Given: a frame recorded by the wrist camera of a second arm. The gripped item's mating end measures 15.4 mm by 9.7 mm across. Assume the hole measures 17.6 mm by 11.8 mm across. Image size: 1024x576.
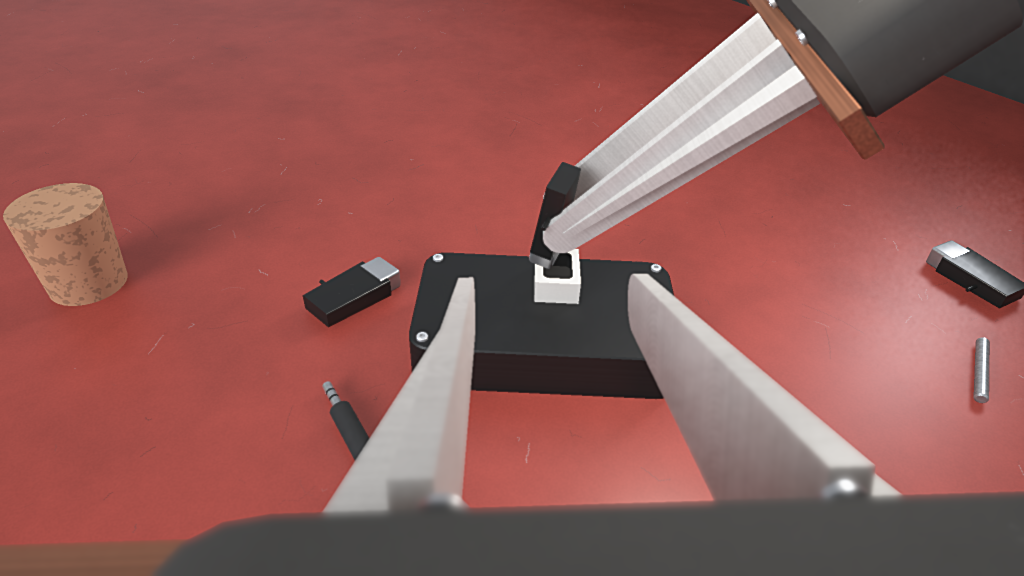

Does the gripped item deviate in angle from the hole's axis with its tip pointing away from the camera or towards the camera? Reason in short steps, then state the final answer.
Tip at [545, 254]
30 mm back along its center line: [559, 196]
If it were straight, that would be at [550, 189]
The difference has a component of 5.8 px towards the camera
At about 1.41 px/mm, that's 5.8 / 1.41 = 4.1 mm
Its top leans asin(4.1 / 30) = 8° that way, so its tip points away from the camera
Final answer: Away
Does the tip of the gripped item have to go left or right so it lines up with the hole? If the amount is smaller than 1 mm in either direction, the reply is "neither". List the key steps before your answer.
Tip at [545, 254], hole at [557, 265]
Gap along the axis ≈ 2.7 mm
Pushed straight in, it lands at [545, 259]
Its miss has a component of 12.9 px left
Scale that way ≈ 2.5 px/mm
Offset = 12.9 / 2.5 = 5.2 mm
Final answer: Right
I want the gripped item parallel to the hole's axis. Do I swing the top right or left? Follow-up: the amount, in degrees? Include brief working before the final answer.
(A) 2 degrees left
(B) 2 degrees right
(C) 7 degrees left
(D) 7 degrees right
Tip at [545, 254]
30 mm back along its center line: [559, 196]
If it were straight, that would be at [550, 189]
The difference has a component of 9.4 px right
At about 2.7 px/mm, that's 9.4 / 2.7 = 3.5 mm
Its top leans asin(3.5 / 30) = 7° that way, so its tip points left
Final answer: C
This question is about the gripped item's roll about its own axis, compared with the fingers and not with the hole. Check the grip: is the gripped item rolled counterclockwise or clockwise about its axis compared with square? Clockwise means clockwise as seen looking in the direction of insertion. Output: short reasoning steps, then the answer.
Across its tip, its midline runs from [535, 249] to [556, 258]
Square in the fingers, that would run from [534, 252] to [557, 255]
So it's rolled about 19° clockwise
Final answer: Clockwise
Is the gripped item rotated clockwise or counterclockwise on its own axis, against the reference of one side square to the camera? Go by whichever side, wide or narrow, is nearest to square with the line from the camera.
Clockwise
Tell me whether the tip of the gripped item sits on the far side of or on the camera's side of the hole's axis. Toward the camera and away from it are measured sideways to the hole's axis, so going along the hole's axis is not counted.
Far side
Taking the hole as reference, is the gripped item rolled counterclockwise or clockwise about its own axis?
Clockwise
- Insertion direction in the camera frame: [-0.04, 0.78, 0.62]
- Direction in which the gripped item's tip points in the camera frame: [-0.14, 0.67, 0.72]
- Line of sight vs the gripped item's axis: 46 degrees
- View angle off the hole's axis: 53 degrees
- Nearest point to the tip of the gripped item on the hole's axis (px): [558, 259]
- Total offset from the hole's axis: 5.9 mm
